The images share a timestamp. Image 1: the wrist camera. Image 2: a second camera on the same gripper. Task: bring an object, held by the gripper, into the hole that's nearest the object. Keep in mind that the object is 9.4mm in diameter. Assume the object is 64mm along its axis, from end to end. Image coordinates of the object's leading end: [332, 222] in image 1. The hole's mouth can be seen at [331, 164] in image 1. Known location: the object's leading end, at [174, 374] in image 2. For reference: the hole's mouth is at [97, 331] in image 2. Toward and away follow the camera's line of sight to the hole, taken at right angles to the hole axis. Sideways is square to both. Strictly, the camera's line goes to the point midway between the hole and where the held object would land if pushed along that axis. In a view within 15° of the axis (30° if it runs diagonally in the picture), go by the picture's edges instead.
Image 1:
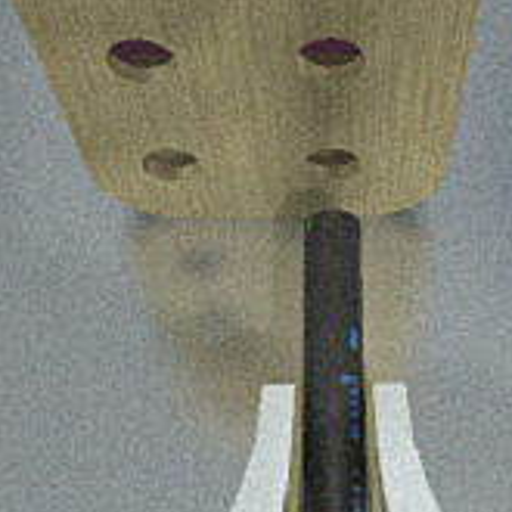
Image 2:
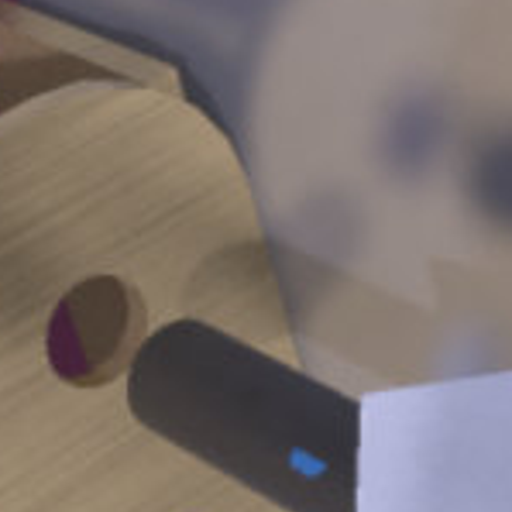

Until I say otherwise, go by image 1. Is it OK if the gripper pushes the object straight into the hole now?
Yes. It's lined up and straight, so guide it straight in.
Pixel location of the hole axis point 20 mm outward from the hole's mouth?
[332, 275]
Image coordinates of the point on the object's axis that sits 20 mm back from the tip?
[333, 337]
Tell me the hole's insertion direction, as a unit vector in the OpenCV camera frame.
[-0.01, -0.96, 0.28]
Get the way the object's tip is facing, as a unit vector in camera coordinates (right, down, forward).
[-0.01, -0.96, 0.28]
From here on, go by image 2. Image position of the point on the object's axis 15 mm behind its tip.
[294, 440]
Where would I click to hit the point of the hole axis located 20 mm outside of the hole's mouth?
[248, 415]
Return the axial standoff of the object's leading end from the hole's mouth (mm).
10.6 mm
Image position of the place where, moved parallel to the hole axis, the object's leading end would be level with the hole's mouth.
[97, 331]
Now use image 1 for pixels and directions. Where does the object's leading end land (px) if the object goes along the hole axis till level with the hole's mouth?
[331, 164]
